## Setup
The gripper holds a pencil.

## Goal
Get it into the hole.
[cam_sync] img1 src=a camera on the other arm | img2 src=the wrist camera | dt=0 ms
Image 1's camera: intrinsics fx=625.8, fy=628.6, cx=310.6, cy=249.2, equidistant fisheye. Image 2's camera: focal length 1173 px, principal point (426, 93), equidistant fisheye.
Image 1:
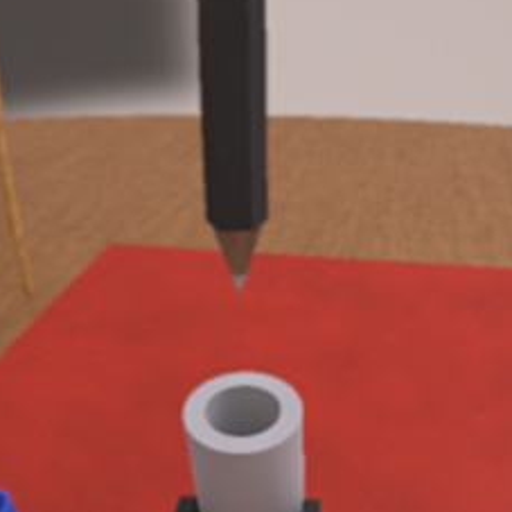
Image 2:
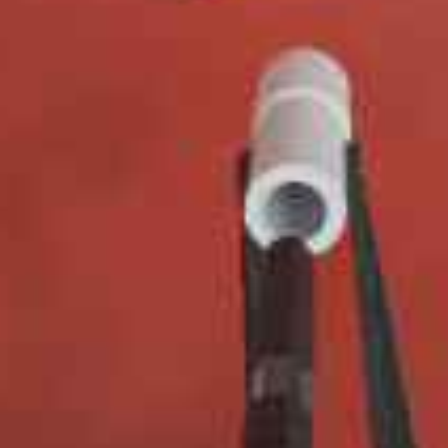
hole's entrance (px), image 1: (242, 410)
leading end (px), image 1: (239, 287)
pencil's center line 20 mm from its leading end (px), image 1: (235, 162)
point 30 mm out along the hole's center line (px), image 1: (230, 248)
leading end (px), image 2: (290, 233)
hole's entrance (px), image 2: (294, 212)
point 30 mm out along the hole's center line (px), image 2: (289, 283)
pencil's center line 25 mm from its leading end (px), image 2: (285, 295)
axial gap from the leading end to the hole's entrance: 21 mm
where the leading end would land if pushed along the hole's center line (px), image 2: (293, 187)
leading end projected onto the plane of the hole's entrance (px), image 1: (246, 390)

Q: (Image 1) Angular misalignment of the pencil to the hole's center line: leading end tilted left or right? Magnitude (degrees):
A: 1° left

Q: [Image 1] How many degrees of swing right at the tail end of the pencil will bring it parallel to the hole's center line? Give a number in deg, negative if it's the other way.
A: -1

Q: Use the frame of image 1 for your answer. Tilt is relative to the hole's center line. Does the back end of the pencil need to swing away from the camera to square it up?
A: No

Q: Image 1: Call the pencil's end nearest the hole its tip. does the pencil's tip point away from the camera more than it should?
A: no

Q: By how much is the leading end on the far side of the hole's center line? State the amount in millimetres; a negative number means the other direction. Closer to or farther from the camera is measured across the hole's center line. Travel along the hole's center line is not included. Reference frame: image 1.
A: 5

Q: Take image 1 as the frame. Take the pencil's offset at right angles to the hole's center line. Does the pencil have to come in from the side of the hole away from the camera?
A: Yes

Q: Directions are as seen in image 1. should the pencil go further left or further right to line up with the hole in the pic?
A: further left

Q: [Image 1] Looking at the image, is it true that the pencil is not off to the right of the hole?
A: No

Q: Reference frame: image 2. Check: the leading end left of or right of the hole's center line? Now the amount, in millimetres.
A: 1 mm left

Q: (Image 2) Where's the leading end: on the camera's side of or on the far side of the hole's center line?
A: camera's side

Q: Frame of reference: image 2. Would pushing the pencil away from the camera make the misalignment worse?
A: No
